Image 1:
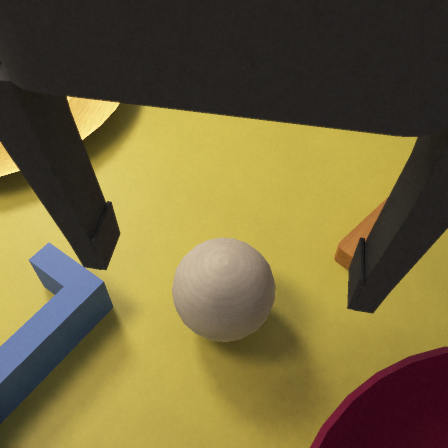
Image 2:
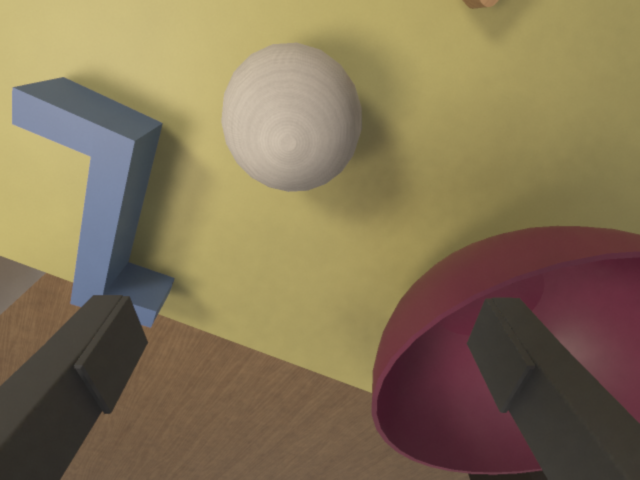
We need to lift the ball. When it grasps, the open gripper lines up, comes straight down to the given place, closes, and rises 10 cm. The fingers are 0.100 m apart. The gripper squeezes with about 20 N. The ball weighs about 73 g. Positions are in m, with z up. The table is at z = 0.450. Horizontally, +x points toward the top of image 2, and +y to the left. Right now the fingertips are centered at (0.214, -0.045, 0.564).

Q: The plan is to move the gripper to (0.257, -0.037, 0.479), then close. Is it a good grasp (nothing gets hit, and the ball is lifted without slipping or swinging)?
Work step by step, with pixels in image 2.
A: Open fingertips: (179, 107) and (404, 112)
Their height above the table: 0.029 m
Way in: clear.
The fingers overlap it by 0.032 m from their tips.
Width at the pads: 0.061 m
Once gripped, the pads press on it head-on.
Weight: about 73 g
Center of mass: (292, 122), 0.005 m horizontally from the middle of where it's gripped
The pads can hold that.
Answer: Yes
